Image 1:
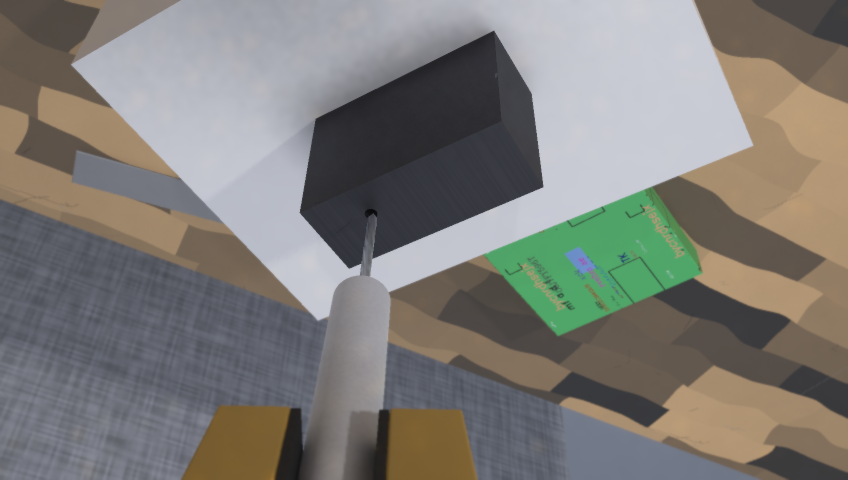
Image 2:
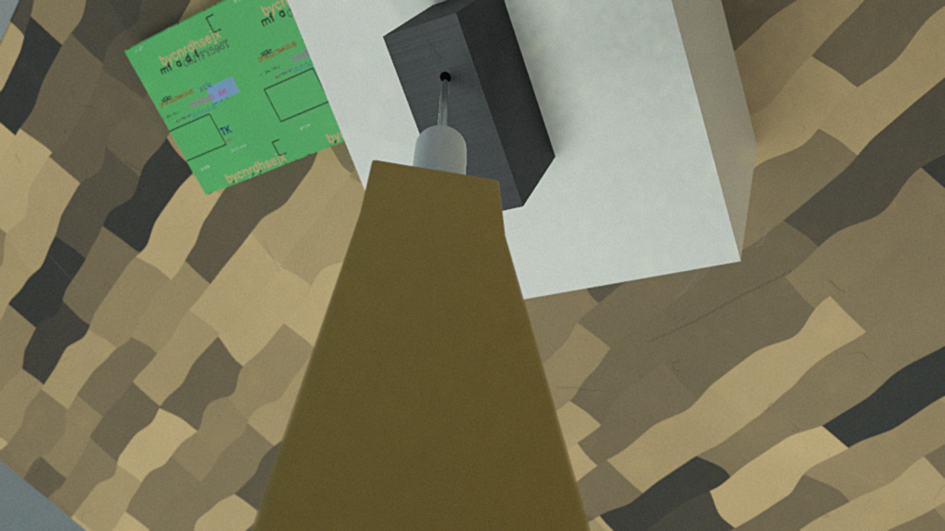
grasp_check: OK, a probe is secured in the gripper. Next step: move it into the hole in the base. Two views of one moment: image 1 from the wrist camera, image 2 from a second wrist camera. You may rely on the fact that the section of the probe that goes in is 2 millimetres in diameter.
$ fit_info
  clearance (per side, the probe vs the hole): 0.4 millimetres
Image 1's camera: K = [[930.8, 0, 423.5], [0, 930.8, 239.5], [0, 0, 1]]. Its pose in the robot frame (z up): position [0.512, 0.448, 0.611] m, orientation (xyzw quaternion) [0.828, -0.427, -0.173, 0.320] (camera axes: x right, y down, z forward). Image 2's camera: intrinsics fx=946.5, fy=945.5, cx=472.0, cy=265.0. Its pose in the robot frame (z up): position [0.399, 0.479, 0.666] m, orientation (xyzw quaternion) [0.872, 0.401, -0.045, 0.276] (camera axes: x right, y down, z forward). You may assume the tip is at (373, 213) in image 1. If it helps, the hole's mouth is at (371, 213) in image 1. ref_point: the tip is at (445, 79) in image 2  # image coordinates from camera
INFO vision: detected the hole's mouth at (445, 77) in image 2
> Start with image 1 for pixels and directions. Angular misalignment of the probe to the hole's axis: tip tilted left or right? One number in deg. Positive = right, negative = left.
1
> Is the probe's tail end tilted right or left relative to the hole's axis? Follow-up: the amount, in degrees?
1° left
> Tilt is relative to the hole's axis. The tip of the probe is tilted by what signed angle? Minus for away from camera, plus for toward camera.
-18°
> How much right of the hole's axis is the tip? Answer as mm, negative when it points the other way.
0
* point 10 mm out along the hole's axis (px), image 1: (368, 244)
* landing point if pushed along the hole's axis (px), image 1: (373, 213)
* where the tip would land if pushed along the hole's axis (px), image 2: (445, 79)
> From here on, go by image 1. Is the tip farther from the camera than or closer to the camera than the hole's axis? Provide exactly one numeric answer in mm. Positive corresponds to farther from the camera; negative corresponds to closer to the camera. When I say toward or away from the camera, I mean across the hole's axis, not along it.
0
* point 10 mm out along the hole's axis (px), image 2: (431, 89)
